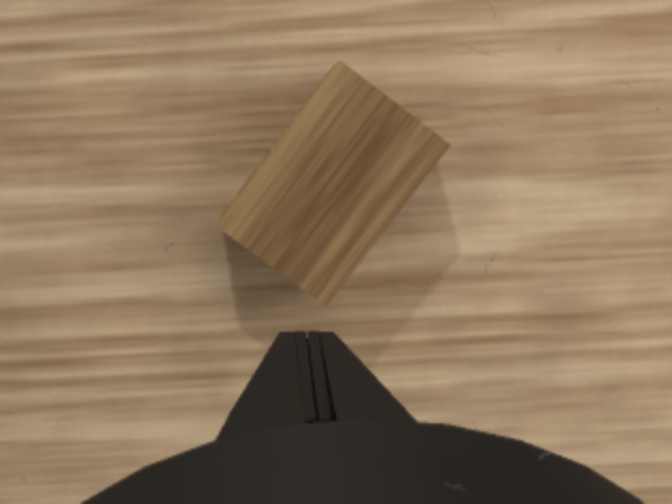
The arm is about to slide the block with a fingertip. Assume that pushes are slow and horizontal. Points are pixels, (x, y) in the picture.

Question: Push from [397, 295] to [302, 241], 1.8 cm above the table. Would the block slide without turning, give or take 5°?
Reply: No.

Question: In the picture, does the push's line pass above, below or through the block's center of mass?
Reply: Below it

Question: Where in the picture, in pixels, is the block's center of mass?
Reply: [329, 182]

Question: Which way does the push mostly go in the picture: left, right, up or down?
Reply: left
